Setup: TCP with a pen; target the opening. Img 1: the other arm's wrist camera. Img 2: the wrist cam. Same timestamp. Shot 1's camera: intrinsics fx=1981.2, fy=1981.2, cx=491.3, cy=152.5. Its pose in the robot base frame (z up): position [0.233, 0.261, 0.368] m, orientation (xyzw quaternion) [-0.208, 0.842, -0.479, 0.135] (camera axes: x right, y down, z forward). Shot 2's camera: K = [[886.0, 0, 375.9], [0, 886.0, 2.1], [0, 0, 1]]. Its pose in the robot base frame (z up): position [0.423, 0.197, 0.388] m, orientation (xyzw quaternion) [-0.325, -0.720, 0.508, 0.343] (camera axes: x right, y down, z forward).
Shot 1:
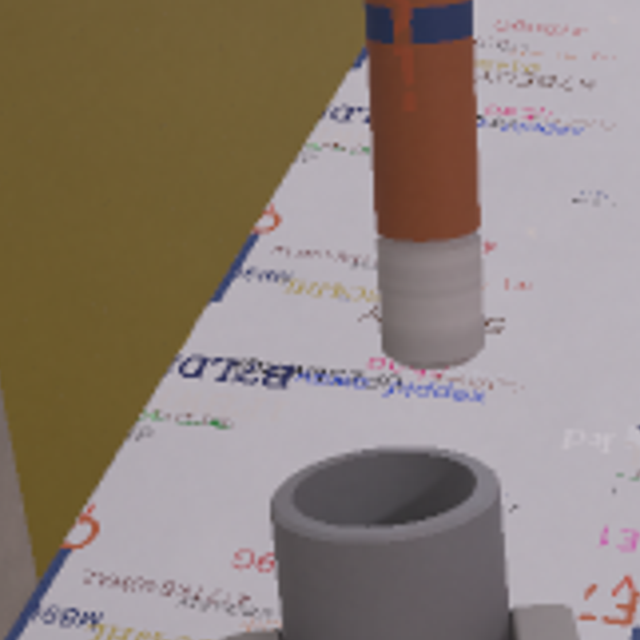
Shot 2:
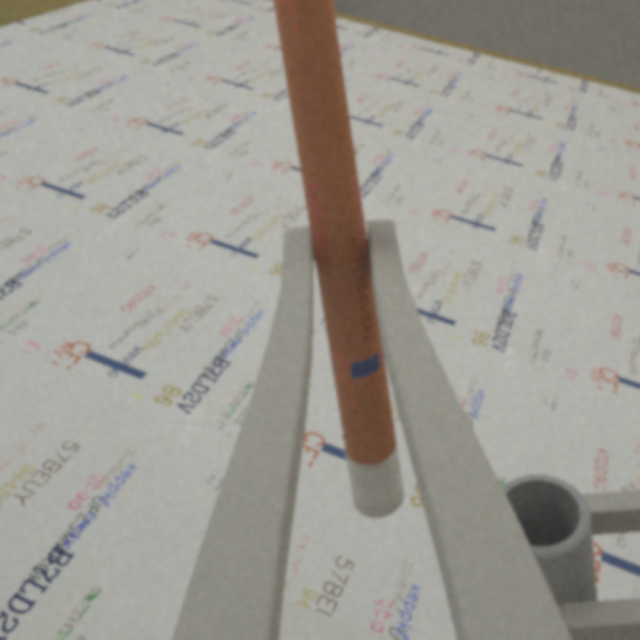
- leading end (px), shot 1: (433, 356)
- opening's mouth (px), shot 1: (384, 488)
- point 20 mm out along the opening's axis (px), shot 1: (361, 224)
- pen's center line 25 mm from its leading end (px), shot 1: (421, 71)
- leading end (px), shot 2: (379, 502)
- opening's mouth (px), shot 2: (538, 511)
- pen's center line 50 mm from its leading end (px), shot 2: (340, 242)
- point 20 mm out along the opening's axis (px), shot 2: (528, 412)
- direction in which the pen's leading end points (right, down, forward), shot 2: [0.13, 0.96, 0.23]
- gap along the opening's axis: 0.4 mm
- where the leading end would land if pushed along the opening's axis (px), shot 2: (380, 504)
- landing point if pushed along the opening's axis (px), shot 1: (434, 361)
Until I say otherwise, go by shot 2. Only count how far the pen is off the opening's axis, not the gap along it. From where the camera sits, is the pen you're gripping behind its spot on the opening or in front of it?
Behind
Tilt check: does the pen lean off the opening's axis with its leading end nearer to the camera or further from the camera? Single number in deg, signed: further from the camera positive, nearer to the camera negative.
-2
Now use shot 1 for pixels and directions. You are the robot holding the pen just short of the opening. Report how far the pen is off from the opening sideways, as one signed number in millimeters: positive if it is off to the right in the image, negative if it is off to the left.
+4.7 mm
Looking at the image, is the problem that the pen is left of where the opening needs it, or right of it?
It's right of it.
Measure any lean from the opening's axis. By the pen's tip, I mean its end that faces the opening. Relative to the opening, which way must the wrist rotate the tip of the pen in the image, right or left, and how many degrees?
Right, 2 degrees
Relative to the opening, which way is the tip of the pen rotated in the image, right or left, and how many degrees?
Left, 2 degrees
